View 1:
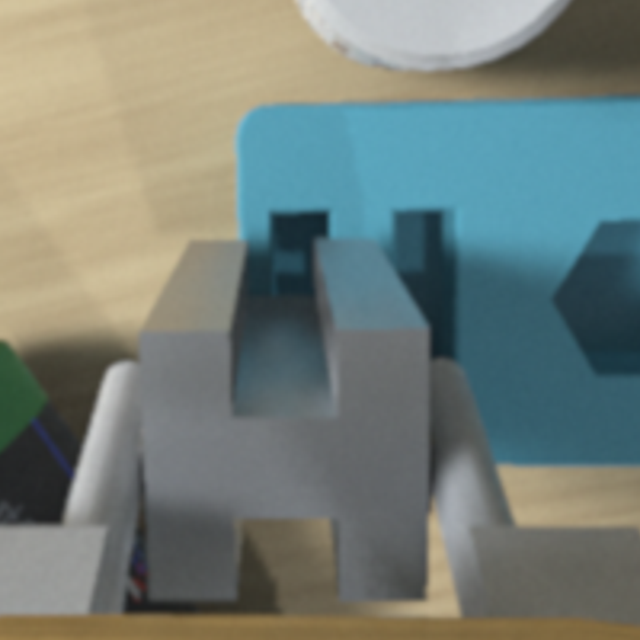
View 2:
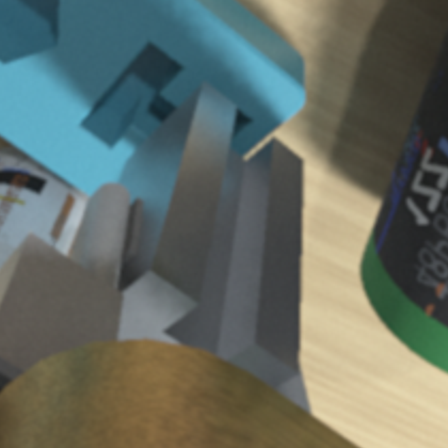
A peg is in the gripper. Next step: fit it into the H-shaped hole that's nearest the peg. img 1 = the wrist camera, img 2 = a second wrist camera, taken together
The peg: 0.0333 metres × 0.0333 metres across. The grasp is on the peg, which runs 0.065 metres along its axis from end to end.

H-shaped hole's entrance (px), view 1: (364, 300)
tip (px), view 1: (282, 328)
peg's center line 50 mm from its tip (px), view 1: (284, 424)
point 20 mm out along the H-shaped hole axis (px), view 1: (371, 328)
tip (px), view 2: (212, 159)
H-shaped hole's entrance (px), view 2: (162, 124)
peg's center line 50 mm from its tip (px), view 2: (181, 302)
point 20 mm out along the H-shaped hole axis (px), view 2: (148, 168)
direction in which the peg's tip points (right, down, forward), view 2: [0.20, -0.56, 0.80]
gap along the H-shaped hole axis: 5.4 mm
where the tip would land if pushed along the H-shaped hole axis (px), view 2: (214, 147)
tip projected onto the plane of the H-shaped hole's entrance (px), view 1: (283, 321)

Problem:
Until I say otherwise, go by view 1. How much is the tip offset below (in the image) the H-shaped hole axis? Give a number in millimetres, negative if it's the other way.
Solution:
4.3

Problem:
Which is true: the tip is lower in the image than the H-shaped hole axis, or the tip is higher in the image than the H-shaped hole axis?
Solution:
lower

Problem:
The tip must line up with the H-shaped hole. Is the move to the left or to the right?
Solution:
right

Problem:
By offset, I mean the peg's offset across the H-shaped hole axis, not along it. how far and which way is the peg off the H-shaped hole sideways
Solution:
15.0 mm left

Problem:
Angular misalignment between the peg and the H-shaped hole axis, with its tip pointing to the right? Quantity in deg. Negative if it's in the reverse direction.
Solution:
-1
